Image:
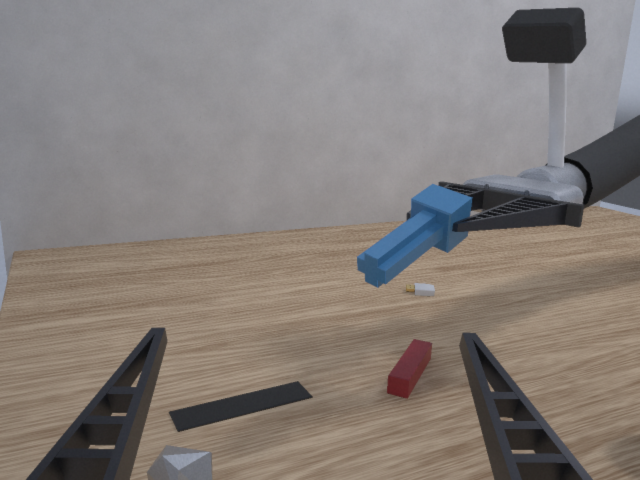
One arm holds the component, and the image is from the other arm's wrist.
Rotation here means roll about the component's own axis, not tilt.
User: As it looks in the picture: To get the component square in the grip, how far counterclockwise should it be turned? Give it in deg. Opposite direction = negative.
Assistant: 10.0
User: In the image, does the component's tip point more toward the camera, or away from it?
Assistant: toward
